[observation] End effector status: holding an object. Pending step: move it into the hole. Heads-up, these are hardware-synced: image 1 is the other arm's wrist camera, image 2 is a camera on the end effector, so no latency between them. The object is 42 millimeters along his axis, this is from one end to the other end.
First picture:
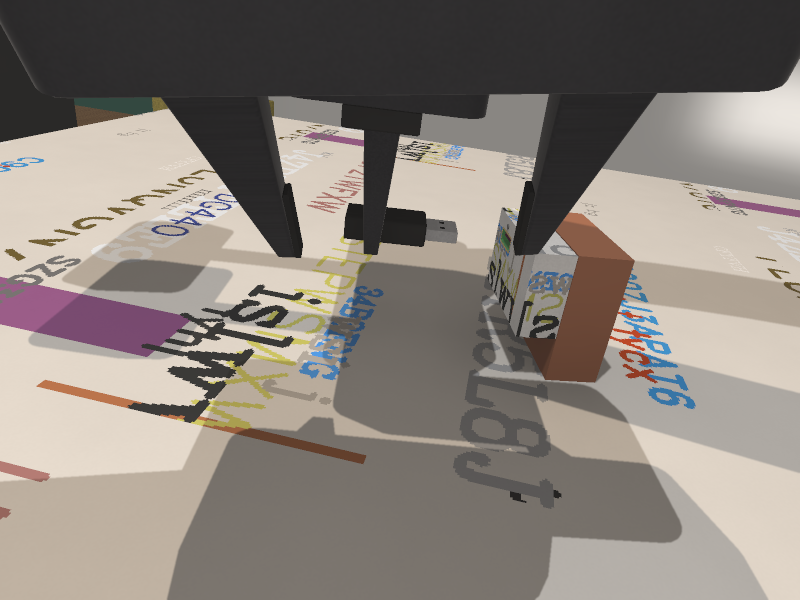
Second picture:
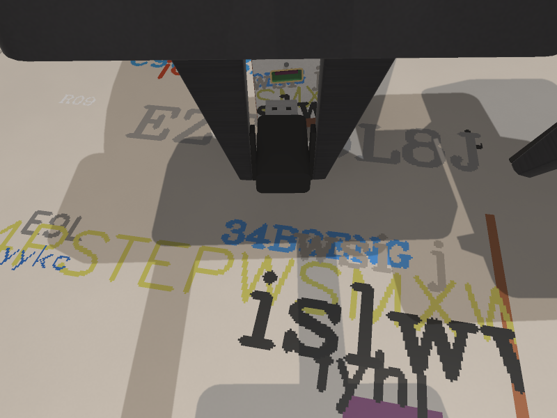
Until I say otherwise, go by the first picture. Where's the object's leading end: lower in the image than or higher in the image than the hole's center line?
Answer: higher
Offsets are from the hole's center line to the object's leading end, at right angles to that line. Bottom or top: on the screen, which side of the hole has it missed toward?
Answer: top
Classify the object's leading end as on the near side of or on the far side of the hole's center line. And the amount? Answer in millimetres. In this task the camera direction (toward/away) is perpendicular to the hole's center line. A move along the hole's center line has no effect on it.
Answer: 3.8 mm to the far side
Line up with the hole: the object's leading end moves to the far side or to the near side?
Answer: near side
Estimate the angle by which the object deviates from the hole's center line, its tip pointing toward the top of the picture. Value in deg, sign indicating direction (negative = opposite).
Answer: -1
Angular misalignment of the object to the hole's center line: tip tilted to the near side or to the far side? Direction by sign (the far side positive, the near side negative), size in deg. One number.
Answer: -4
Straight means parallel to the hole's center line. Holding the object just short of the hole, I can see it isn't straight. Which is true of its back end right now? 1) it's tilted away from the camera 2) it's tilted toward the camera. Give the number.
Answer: 1
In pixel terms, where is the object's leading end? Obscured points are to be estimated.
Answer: [455, 232]
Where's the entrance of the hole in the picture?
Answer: [505, 239]
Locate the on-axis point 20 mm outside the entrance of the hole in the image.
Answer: [454, 235]
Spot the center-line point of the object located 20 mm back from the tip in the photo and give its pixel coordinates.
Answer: [403, 226]
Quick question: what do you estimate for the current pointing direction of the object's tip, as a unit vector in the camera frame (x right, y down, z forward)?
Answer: [0.99, 0.10, 0.05]
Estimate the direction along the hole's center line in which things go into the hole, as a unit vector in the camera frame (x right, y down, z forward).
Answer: [0.99, 0.07, 0.12]
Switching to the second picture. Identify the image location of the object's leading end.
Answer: [281, 104]
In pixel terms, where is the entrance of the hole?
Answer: [286, 75]
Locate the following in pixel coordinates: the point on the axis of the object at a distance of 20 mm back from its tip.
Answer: [282, 138]
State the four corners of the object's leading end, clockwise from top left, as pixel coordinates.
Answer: [265, 99], [297, 99], [296, 109], [265, 109]
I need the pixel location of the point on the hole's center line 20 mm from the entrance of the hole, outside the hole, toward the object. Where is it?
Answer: [291, 105]
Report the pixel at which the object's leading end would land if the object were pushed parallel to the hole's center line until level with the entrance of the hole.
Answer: [277, 77]
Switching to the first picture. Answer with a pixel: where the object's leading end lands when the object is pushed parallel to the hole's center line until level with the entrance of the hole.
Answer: [503, 236]
